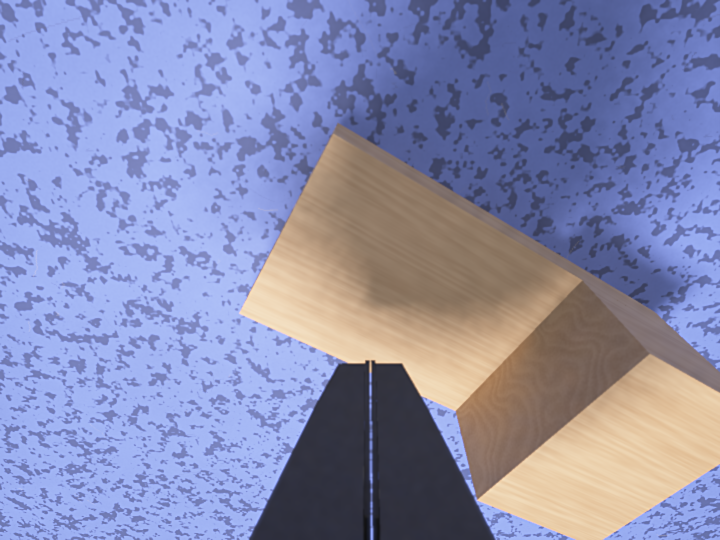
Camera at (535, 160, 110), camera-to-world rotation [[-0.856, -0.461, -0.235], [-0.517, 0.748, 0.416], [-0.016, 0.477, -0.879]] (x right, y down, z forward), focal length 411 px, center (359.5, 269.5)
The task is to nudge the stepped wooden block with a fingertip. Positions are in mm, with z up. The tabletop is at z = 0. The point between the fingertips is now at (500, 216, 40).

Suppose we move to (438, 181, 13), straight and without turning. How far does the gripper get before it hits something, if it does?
About 36 mm
